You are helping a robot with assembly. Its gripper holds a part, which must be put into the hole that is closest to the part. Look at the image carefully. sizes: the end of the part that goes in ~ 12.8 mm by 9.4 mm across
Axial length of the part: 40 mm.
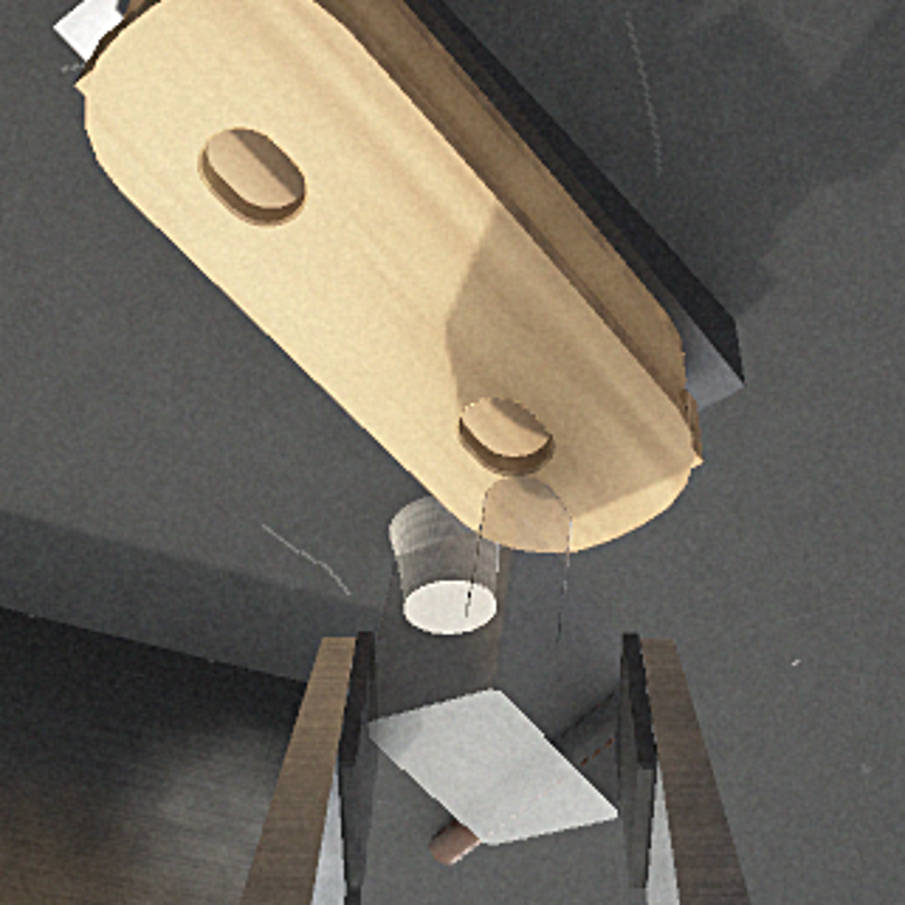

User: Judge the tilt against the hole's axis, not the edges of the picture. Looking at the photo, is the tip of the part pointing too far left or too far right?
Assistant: It's pointing too far right.
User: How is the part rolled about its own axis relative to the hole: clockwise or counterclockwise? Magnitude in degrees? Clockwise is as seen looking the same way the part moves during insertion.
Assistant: 5 deg clockwise
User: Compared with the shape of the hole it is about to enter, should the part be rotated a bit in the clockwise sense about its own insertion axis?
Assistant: No
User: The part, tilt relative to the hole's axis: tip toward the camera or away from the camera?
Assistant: toward
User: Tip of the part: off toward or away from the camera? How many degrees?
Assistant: Toward, 3°
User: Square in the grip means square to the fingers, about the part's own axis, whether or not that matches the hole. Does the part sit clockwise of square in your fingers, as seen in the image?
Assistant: No
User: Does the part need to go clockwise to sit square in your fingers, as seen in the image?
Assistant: Yes
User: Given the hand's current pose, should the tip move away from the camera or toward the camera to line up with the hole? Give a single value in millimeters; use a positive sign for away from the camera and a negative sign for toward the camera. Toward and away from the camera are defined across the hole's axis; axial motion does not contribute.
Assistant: -7.0
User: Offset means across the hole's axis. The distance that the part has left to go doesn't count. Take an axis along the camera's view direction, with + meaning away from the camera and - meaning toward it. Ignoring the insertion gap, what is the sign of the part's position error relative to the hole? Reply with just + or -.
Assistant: +
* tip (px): [528, 508]
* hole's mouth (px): [505, 438]
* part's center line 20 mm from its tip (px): [512, 631]
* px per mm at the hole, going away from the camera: 5.9
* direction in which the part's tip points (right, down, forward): [0.14, -0.70, 0.70]
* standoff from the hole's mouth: 5.3 mm
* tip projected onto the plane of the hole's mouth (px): [529, 479]
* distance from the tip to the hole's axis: 7.8 mm
